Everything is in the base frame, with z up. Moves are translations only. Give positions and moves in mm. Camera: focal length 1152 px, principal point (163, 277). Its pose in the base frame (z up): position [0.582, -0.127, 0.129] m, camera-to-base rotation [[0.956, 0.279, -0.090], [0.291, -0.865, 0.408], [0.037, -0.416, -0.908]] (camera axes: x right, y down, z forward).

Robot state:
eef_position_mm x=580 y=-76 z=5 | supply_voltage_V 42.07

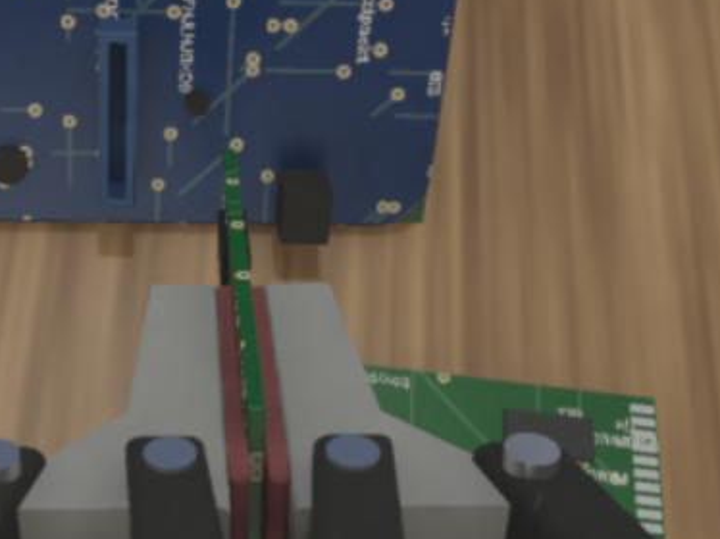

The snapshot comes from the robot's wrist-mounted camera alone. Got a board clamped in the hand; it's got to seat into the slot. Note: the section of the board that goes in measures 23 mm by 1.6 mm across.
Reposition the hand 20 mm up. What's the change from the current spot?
x=0 y=0 z=20
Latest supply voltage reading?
42.07 V
